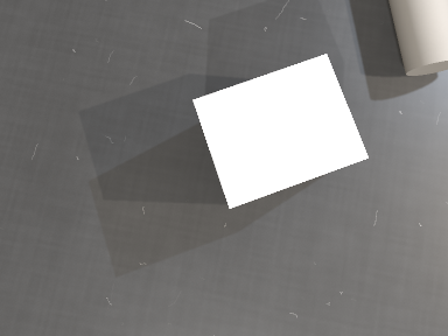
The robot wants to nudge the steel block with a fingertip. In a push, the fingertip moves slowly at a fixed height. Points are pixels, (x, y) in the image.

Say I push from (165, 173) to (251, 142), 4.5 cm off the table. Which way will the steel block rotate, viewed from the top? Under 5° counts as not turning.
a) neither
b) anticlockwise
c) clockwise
a
